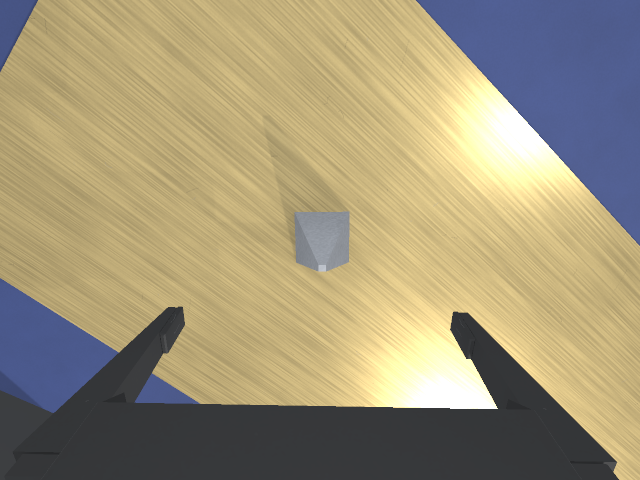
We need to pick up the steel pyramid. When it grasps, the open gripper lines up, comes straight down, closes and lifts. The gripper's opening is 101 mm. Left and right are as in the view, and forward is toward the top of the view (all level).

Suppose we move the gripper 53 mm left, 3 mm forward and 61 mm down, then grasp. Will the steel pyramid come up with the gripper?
No

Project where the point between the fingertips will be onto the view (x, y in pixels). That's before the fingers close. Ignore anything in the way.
(217, 249)

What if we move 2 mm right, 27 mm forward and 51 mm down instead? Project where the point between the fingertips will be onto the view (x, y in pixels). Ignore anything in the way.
(323, 212)

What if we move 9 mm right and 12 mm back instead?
(342, 344)
